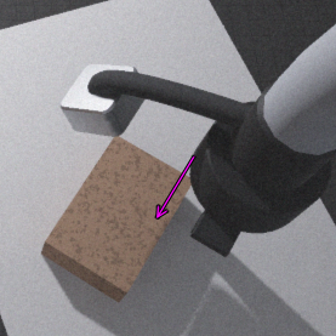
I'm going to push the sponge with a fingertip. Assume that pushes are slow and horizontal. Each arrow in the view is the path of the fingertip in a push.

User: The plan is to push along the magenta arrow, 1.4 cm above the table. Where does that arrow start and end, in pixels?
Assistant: From (193, 156) to (157, 216)

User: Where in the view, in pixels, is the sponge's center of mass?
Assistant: (117, 217)

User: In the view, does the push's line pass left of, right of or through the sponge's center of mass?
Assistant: Right of it

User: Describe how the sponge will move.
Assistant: It slides, and turns clockwise by about 15° (seen from above).
